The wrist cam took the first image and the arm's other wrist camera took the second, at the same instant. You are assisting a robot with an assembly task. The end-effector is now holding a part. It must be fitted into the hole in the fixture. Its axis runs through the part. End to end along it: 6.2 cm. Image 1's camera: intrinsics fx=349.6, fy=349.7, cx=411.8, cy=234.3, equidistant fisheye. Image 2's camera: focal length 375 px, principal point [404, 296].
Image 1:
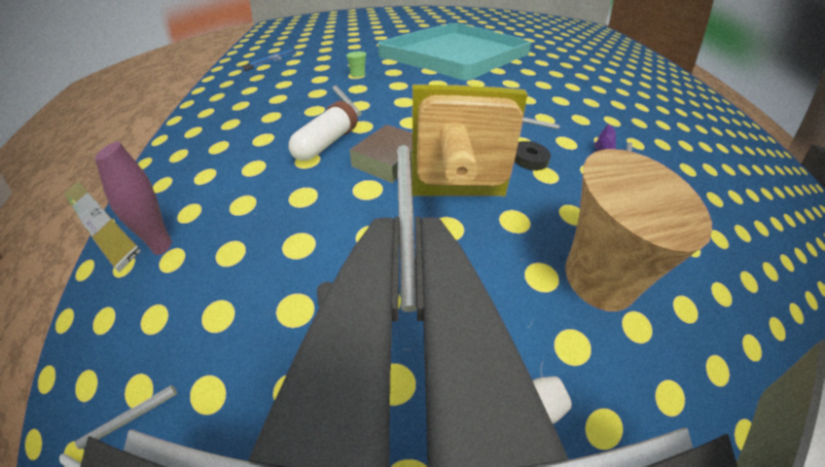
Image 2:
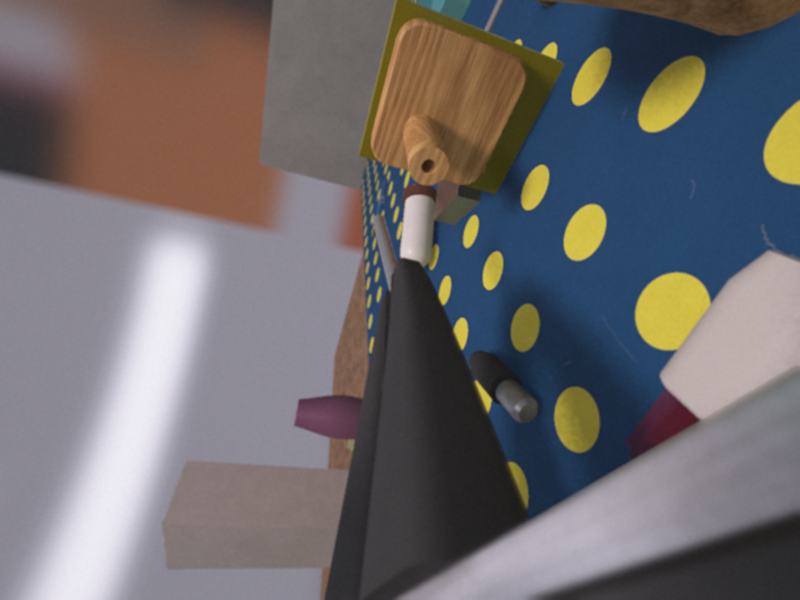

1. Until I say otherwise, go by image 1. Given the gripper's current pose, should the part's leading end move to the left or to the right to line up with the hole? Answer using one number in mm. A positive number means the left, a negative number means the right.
-21.0
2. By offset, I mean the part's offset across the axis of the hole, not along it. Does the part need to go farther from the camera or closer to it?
Farther from the camera, by 13.5 mm.
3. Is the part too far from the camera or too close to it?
Too close to the camera, by 13.5 mm.
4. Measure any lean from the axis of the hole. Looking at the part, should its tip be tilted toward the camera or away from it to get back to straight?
away
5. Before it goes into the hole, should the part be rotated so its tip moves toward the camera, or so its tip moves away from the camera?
It should be rotated so its tip moves away from the camera.
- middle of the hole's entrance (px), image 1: [461, 171]
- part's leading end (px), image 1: [403, 149]
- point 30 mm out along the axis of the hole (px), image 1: [473, 226]
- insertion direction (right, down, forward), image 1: [-0.02, -0.73, 0.69]
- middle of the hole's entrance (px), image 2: [428, 166]
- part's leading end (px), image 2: [378, 219]
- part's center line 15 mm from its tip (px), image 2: [385, 245]
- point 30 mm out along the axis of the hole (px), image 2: [441, 218]
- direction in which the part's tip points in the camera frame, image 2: [-0.20, -0.69, 0.69]
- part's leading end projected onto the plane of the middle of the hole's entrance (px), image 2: [378, 219]
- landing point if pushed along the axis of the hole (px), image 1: [403, 149]
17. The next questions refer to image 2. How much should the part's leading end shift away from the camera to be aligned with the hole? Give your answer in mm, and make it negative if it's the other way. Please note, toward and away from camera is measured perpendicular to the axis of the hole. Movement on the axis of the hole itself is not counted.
-16.6
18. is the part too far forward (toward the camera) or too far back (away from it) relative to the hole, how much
too far back, 16.6 mm
